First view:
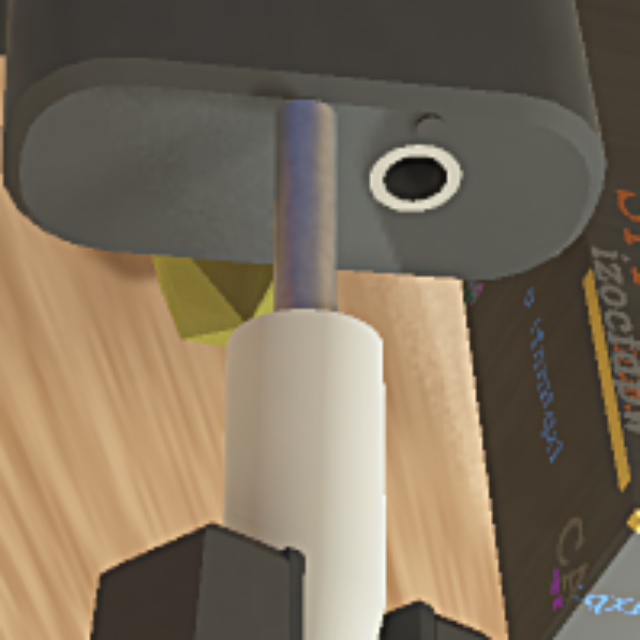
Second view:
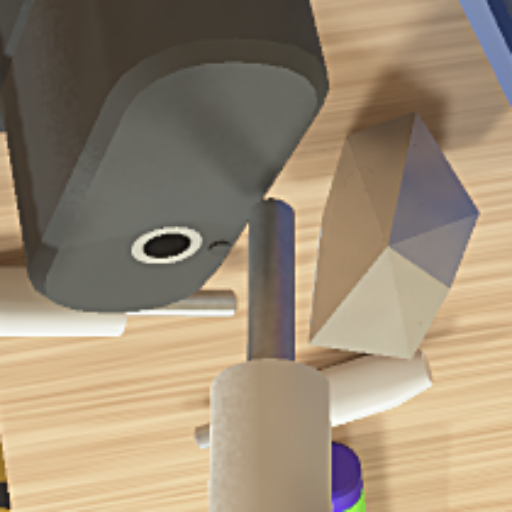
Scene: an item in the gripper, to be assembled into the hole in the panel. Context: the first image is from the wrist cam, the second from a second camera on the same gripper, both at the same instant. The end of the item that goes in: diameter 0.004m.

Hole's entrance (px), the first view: (415, 178)
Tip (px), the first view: (305, 109)
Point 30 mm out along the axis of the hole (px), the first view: (456, 526)
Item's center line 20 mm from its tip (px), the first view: (304, 377)
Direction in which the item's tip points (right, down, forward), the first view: [-0.01, -0.88, 0.47]
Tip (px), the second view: (271, 207)
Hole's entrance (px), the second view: (166, 245)
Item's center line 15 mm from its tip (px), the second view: (271, 357)
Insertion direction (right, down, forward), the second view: [-0.20, -0.91, 0.37]
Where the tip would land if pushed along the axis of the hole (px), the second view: (268, 194)
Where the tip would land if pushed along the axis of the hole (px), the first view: (304, 95)

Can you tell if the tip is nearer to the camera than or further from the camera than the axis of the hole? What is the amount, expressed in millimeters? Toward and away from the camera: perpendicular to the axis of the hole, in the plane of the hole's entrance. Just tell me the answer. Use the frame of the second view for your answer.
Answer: 5 mm nearer

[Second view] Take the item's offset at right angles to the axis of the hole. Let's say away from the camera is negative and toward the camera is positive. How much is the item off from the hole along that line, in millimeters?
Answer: +5 mm

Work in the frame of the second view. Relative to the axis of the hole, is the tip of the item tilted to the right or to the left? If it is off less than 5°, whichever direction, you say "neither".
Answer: Right

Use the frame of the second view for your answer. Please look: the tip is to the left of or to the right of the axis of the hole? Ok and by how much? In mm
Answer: 10 mm right

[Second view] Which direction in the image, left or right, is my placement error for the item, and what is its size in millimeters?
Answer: Right, 10 mm

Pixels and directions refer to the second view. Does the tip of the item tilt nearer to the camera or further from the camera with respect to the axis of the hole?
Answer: Further

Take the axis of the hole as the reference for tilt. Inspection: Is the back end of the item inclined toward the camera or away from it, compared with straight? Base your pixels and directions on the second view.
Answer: The back end is inclined 6° toward the camera.
